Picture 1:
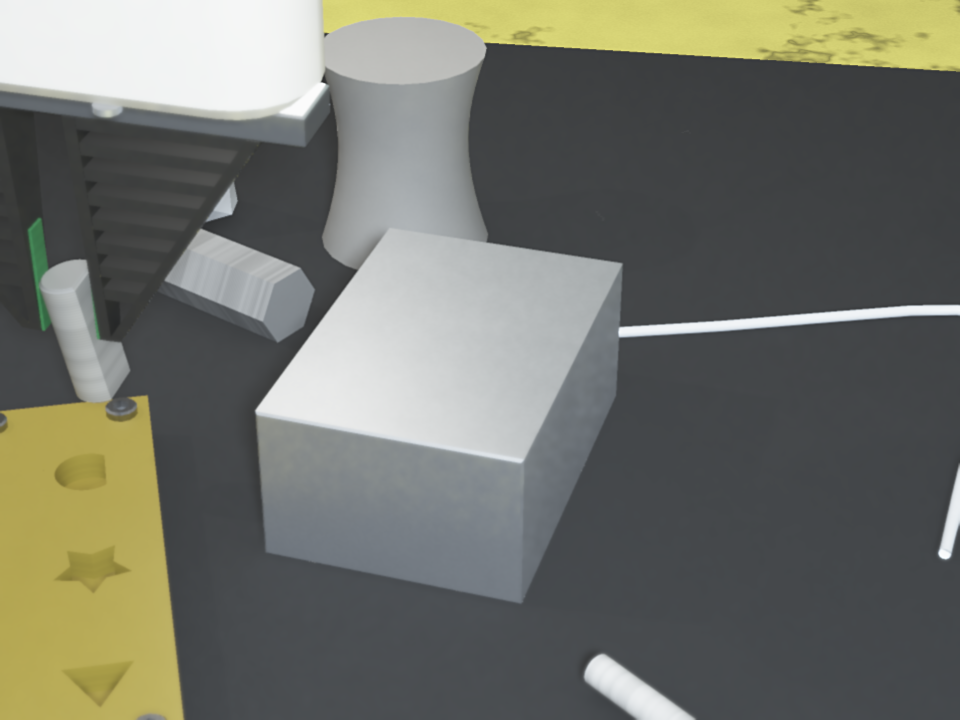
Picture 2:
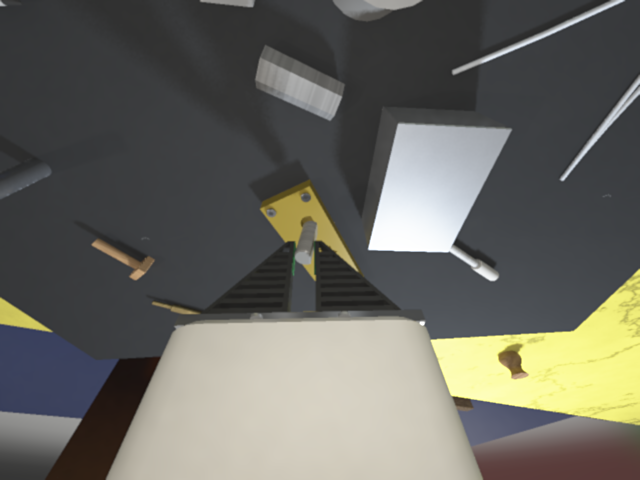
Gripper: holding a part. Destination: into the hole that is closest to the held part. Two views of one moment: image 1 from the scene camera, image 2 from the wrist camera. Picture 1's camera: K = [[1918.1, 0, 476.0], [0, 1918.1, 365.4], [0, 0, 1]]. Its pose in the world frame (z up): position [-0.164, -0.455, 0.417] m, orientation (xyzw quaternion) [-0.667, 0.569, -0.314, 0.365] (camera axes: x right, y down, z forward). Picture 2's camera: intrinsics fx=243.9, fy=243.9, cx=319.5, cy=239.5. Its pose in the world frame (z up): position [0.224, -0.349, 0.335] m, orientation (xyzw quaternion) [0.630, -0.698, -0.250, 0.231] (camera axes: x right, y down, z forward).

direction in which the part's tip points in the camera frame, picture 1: [0.16, 0.82, 0.56]
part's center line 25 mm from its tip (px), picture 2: (304, 257)
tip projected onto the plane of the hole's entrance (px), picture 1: (113, 451)
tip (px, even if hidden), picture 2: (312, 227)
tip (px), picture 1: (106, 387)

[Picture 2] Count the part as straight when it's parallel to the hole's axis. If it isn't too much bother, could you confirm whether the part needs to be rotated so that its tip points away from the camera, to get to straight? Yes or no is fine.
Yes

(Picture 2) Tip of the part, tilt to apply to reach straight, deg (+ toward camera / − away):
-4.6°
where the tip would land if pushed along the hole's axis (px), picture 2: (312, 213)
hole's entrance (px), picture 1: (86, 471)
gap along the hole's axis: 15.3 mm

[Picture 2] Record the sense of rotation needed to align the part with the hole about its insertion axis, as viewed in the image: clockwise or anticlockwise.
anticlockwise

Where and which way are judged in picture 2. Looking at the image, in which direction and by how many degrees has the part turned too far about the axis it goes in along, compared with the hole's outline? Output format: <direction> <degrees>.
clockwise 26.1
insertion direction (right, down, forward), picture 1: [0.00, 0.84, 0.54]
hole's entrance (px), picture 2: (309, 223)
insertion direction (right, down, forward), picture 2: [-0.01, -0.64, 0.77]
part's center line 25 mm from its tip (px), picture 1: (69, 279)

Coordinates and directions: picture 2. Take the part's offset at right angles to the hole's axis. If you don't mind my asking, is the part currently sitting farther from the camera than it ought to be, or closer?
closer

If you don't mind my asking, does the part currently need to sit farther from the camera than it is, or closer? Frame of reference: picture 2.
farther
